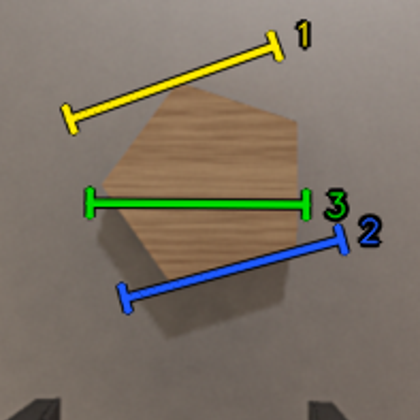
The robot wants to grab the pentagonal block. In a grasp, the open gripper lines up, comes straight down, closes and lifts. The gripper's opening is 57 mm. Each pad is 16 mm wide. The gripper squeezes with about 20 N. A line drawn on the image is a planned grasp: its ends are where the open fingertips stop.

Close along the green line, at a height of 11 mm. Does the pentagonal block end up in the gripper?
Yes
